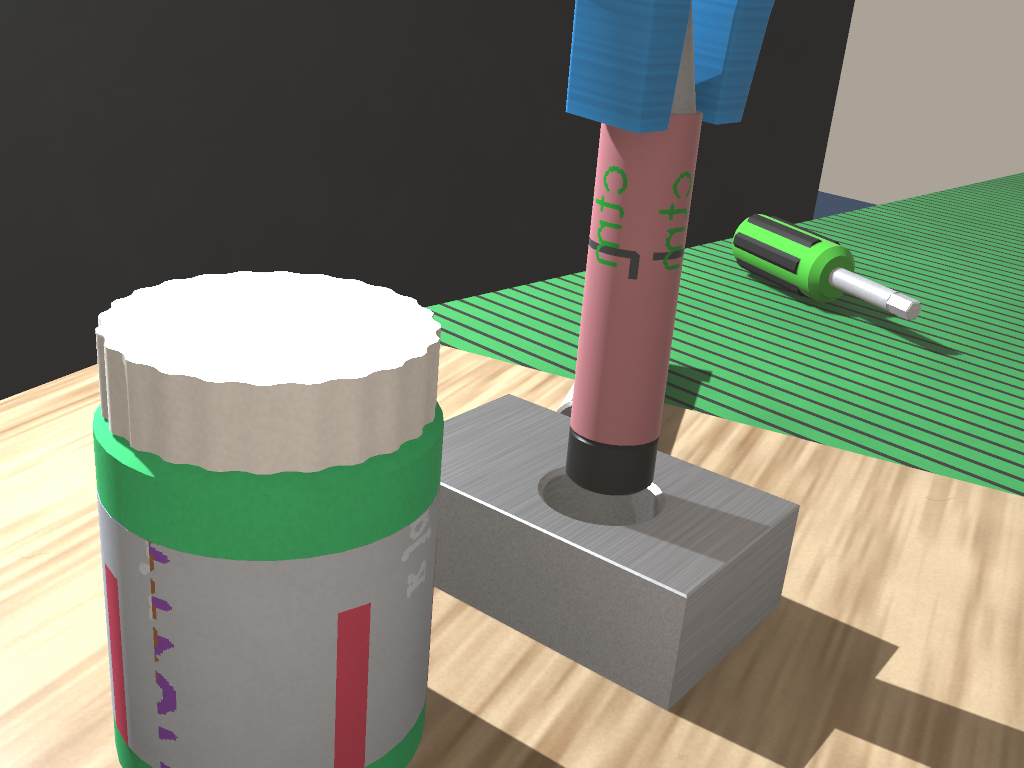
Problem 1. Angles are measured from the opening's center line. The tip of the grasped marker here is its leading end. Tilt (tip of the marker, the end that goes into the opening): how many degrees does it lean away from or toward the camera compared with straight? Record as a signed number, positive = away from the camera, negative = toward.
-2.1°
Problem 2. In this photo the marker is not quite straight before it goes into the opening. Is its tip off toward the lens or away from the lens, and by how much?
Toward the lens, 2.1°
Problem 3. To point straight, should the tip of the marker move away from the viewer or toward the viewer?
away
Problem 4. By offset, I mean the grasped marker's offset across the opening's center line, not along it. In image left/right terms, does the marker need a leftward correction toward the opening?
Yes
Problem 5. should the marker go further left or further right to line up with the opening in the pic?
further left
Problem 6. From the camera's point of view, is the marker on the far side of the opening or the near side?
The near side
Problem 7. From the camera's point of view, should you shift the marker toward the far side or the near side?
The far side
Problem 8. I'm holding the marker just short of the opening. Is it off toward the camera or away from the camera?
It's off toward the camera.
